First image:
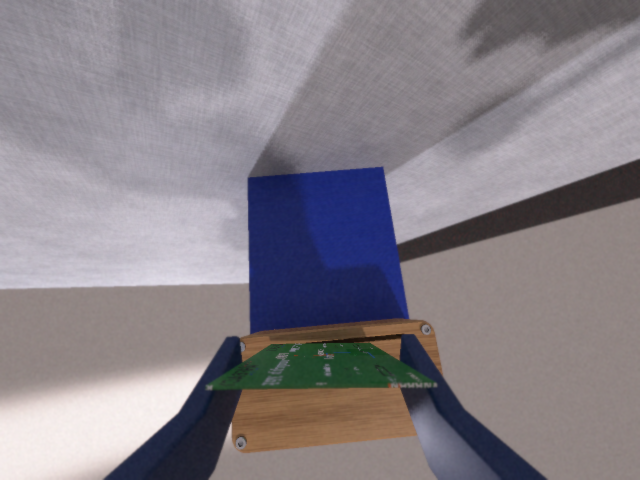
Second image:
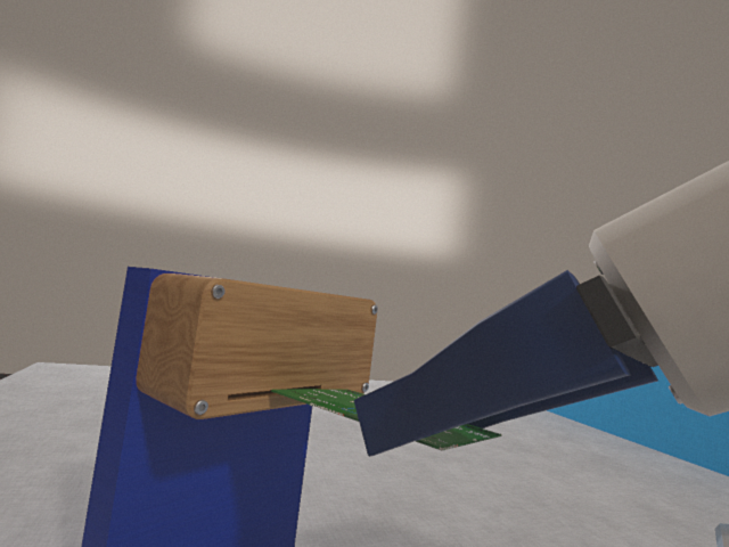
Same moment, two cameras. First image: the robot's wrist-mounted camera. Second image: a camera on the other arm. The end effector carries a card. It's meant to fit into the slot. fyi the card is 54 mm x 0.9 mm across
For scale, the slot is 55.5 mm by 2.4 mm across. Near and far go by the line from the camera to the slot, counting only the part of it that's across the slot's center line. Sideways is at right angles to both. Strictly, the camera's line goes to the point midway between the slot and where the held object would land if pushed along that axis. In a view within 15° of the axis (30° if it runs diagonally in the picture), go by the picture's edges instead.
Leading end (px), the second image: [313, 390]
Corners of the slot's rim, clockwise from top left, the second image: [228, 395], [321, 385], [321, 390], [228, 400]
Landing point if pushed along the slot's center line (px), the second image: [309, 389]
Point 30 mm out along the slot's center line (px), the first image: [363, 347]
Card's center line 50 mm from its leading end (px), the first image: [320, 359]
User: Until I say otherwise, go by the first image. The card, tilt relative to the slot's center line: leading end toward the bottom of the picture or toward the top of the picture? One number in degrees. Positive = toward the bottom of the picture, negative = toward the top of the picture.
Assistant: 0
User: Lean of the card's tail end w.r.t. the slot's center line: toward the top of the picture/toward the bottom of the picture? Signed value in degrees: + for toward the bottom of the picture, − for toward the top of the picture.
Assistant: 0
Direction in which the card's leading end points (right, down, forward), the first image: [0.00, 0.27, 0.96]
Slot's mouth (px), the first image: [355, 340]
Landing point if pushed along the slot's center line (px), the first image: [320, 343]
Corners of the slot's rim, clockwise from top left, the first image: [305, 342], [403, 333], [404, 338], [305, 347]
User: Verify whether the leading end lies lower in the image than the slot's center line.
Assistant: Yes
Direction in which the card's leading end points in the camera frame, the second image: [-0.78, -0.05, 0.63]
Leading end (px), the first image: [320, 344]
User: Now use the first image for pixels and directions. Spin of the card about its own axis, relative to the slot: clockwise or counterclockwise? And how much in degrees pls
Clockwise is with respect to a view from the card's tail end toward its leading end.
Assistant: Clockwise, 4 degrees
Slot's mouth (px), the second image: [280, 392]
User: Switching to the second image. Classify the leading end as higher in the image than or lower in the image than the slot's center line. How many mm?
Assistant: Higher, 5.7 mm
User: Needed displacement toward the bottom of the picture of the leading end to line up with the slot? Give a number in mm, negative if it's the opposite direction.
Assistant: 5.7
